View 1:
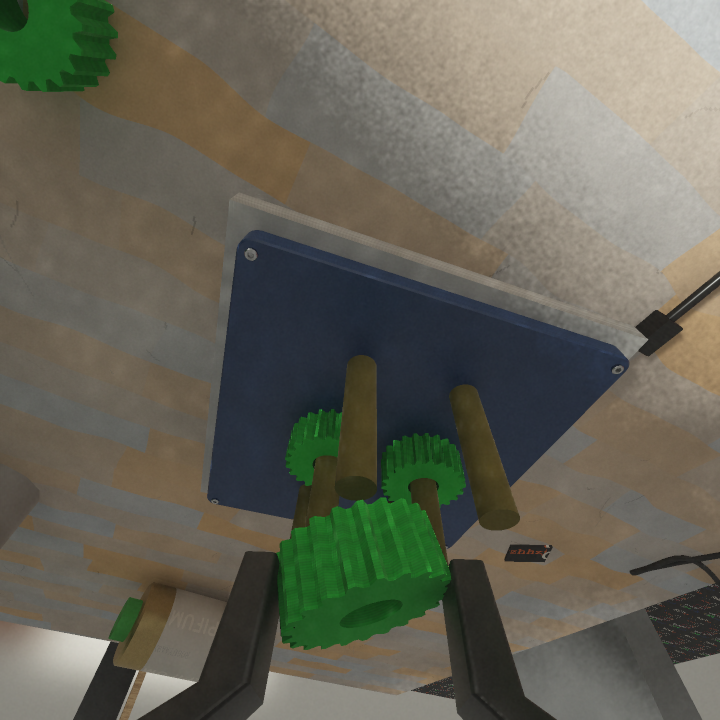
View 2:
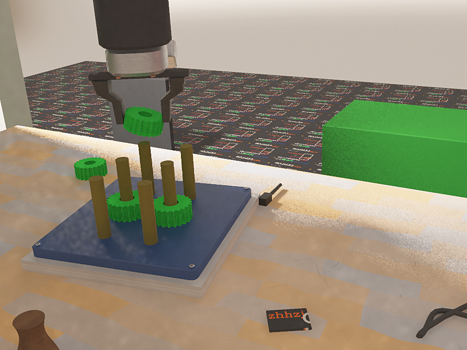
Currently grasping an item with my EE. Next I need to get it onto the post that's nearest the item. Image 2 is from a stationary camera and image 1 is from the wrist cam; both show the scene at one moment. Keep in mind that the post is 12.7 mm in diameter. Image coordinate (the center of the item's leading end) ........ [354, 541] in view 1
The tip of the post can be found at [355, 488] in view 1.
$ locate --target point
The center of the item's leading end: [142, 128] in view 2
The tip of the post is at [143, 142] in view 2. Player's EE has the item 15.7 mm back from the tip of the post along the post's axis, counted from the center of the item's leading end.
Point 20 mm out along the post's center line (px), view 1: [352, 557]
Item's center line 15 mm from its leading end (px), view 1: [369, 605]
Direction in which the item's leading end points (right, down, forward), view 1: [-0.25, -0.62, 0.74]
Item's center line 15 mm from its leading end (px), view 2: [145, 115]
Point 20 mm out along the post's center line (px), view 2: [141, 124]
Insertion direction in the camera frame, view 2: [0.04, 0.92, 0.38]
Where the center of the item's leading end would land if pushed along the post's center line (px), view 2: [144, 143]
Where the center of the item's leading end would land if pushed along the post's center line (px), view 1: [356, 489]
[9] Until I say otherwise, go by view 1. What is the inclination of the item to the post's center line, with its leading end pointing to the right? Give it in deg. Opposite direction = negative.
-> -16.3
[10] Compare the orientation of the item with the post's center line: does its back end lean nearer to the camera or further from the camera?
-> Further
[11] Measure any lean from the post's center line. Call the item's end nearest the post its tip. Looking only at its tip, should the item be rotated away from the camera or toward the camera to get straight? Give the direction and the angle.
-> Away from the camera, 2.5°
